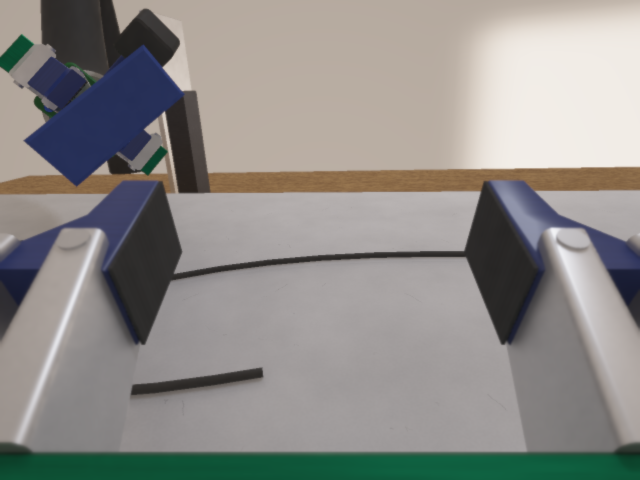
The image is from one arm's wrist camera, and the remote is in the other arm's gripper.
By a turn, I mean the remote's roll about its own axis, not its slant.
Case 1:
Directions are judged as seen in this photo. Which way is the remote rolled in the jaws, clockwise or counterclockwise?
clockwise
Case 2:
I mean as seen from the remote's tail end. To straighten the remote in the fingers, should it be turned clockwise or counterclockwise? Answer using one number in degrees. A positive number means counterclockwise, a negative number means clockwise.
-9
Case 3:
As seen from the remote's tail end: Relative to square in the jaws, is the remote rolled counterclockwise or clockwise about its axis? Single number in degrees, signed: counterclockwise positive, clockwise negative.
9
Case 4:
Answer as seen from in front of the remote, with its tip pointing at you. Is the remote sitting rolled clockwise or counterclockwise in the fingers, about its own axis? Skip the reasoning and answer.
clockwise
